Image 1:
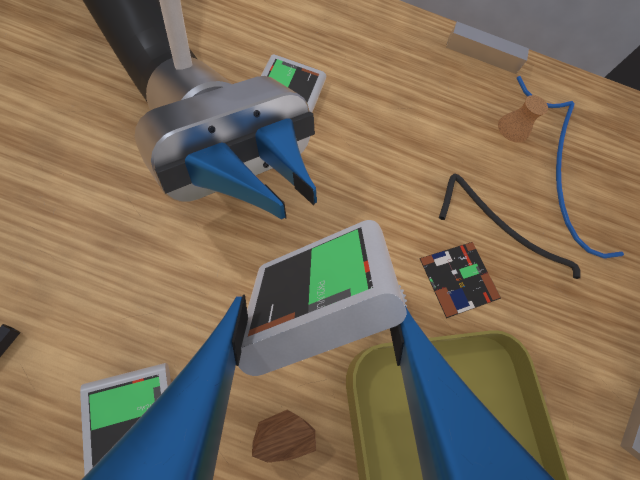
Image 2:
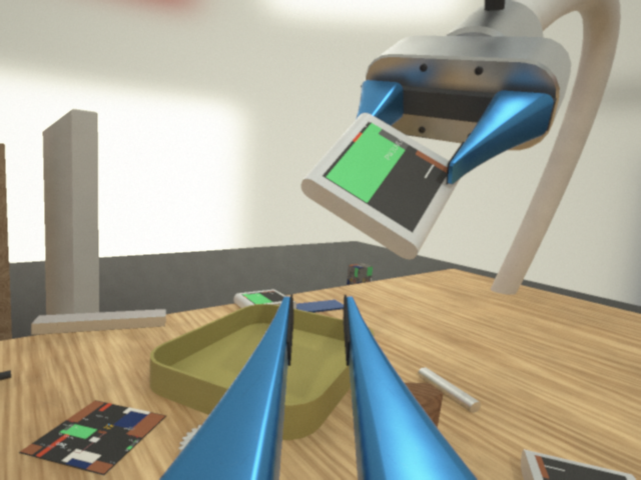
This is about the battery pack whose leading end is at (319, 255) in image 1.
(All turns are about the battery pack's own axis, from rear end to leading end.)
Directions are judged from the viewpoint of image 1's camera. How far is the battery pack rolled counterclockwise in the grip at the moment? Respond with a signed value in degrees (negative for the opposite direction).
26

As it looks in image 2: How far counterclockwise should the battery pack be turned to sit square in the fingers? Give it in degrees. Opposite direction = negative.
26
